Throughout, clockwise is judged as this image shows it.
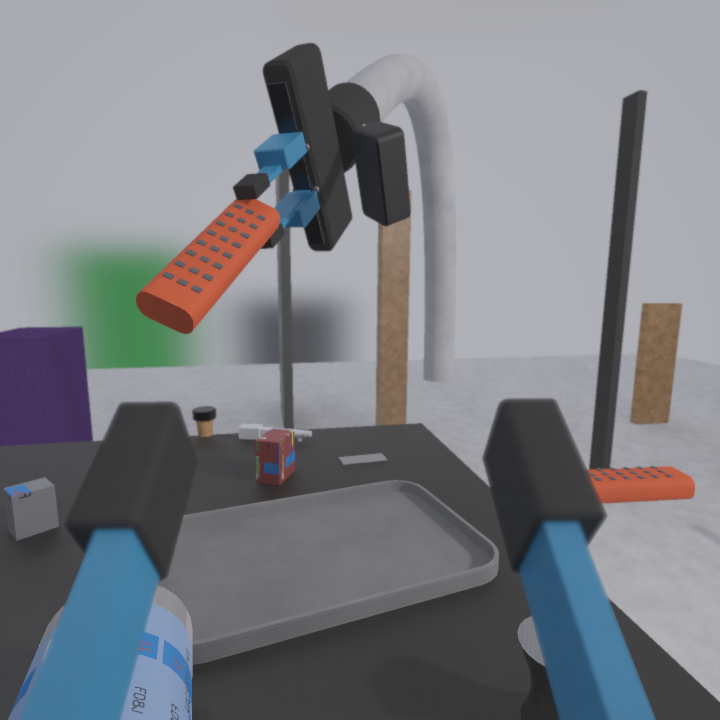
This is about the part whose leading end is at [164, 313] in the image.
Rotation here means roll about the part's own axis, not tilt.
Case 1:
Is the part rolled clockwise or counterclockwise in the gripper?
Clockwise
